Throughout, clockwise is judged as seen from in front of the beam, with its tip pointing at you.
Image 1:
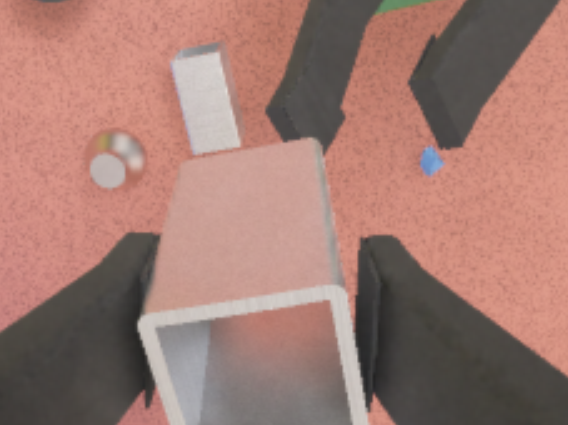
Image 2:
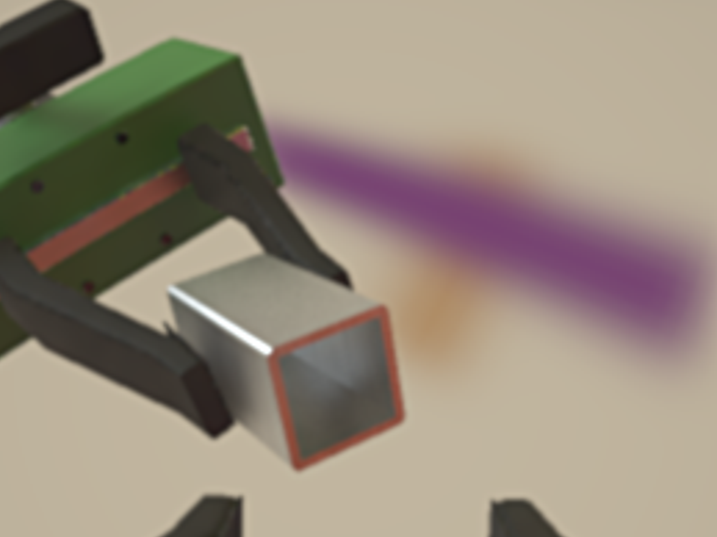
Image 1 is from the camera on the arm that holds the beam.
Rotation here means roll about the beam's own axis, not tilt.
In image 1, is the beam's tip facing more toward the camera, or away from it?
away
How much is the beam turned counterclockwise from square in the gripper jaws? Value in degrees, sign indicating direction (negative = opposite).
-12
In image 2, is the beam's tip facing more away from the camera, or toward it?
toward
